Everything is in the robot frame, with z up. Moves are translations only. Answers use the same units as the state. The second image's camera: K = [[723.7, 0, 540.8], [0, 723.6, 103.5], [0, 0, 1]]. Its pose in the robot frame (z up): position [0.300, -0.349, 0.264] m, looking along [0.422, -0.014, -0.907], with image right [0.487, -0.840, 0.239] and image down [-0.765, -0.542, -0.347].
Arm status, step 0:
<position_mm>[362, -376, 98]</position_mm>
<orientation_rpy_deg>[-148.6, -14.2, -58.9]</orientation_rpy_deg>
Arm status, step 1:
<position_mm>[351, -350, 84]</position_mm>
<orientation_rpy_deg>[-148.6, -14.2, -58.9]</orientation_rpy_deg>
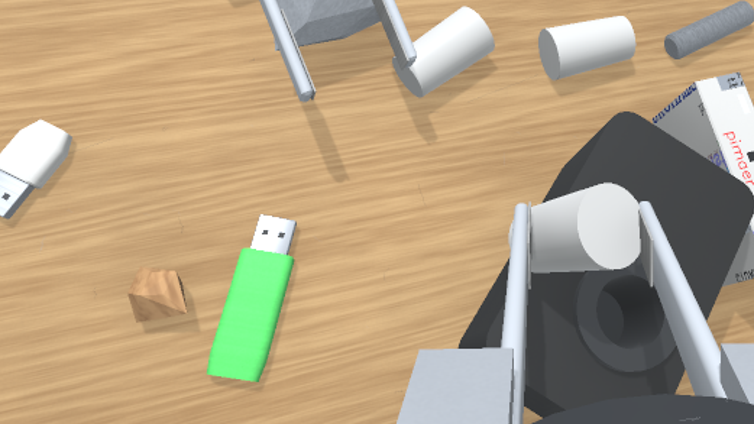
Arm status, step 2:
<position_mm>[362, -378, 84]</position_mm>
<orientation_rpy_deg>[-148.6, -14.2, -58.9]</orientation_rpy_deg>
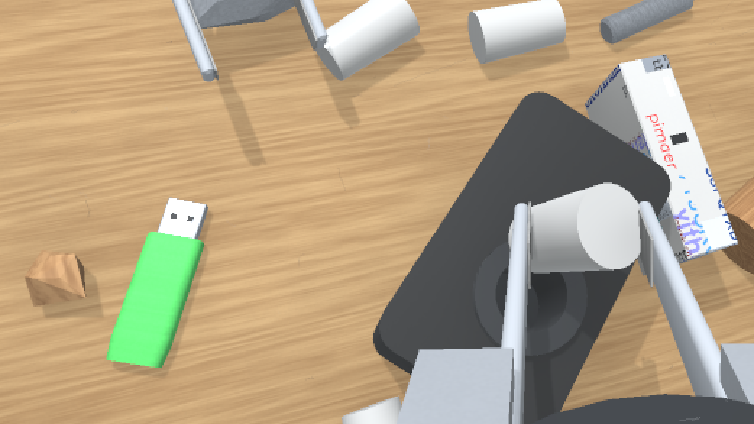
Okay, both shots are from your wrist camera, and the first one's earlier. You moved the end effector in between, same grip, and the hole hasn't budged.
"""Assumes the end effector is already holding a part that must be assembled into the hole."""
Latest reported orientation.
[-148.6, -14.2, -58.9]
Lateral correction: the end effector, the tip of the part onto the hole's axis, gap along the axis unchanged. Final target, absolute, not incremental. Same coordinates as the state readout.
[349, -385, 84]
